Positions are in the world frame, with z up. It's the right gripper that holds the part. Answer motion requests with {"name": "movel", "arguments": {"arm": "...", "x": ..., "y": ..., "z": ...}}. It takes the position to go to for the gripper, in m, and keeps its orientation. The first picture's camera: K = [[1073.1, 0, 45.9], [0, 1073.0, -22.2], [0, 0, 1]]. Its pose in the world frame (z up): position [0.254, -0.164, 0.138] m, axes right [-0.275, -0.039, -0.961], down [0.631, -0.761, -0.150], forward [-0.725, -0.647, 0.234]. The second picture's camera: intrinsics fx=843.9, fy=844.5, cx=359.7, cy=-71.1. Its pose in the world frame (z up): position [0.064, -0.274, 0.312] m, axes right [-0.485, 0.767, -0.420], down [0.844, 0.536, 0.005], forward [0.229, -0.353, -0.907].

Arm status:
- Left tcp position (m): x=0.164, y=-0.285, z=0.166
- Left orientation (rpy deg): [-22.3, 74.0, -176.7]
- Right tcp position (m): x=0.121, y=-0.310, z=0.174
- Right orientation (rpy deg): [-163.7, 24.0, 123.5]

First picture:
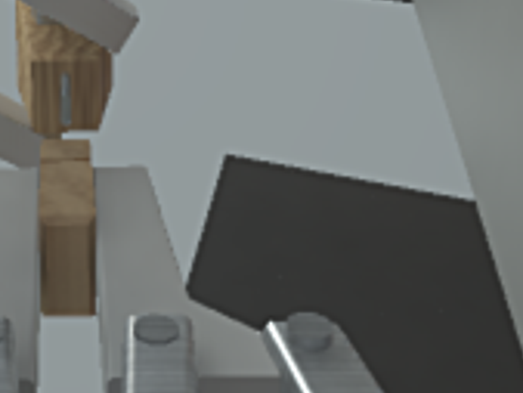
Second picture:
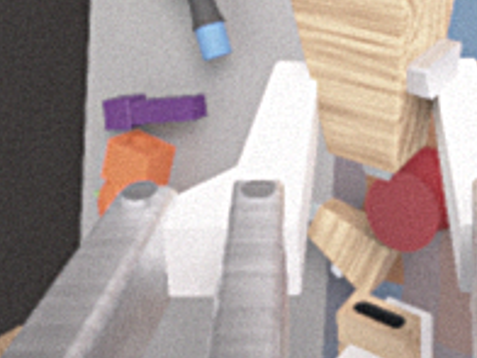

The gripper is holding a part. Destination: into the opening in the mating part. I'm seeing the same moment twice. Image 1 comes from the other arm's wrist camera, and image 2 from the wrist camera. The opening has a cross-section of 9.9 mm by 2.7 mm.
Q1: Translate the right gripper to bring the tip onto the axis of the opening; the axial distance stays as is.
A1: {"name": "movel", "arguments": {"arm": "right", "x": 0.121, "y": -0.310, "z": 0.174}}

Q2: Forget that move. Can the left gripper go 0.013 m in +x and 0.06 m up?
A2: {"name": "movel", "arguments": {"arm": "left", "x": 0.177, "y": -0.285, "z": 0.226}}
